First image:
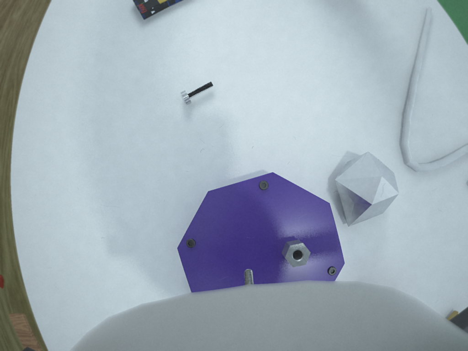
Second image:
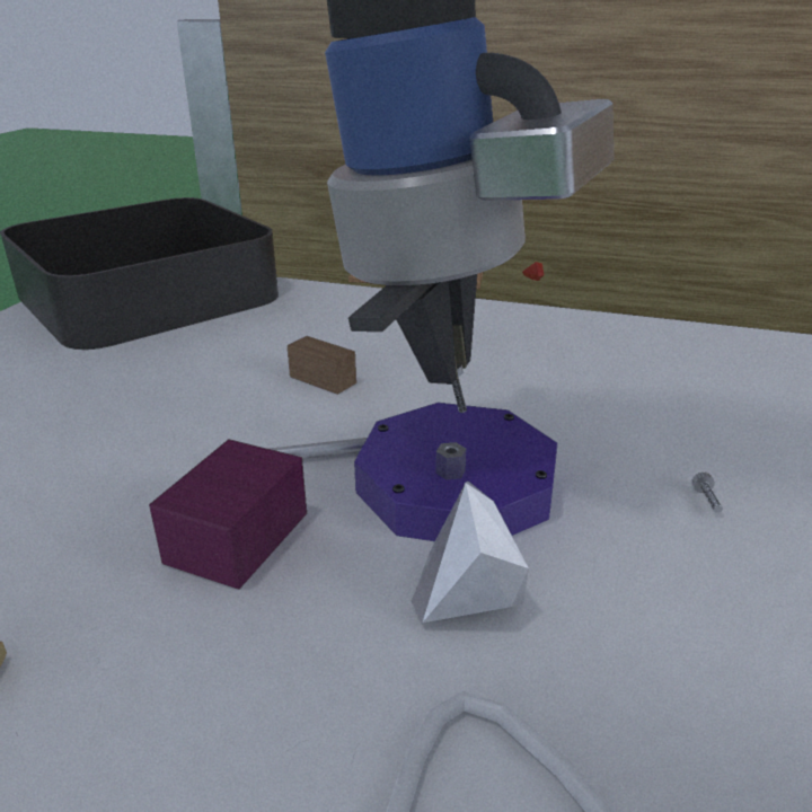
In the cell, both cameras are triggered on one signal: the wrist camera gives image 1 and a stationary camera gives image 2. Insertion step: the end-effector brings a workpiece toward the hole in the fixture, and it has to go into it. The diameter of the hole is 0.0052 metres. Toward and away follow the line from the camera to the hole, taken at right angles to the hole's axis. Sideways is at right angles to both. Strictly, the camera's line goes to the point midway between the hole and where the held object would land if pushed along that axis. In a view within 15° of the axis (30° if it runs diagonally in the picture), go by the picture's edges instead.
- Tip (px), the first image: (248, 272)
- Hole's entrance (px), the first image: (297, 255)
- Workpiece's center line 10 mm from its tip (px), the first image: (249, 284)
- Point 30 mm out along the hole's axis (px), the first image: (315, 271)
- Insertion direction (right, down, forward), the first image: [0.06, 0.14, 0.99]
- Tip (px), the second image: (462, 411)
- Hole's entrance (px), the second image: (451, 449)
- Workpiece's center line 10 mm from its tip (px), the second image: (457, 391)
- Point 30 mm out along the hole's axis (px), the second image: (452, 389)
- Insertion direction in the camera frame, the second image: [0.01, 0.87, 0.49]
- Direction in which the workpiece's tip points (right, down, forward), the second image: [0.26, 0.89, 0.37]
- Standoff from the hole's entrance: 0.55 cm
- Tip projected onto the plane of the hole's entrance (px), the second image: (462, 421)
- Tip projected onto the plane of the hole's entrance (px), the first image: (248, 269)
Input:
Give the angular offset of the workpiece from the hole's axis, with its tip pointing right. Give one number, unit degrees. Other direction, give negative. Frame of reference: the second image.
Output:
+15
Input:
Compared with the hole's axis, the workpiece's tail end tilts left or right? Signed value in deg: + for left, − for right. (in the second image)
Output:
+15
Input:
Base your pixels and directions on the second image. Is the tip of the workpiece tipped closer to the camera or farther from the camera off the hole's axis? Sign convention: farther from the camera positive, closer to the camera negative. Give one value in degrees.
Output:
-5
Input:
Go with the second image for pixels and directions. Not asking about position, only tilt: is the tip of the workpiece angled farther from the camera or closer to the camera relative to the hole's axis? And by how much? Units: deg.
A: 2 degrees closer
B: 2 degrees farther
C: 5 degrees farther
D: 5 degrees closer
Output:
D
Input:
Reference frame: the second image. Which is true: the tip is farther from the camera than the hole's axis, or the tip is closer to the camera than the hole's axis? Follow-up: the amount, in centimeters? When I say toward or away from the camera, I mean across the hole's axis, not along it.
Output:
2.51 cm farther
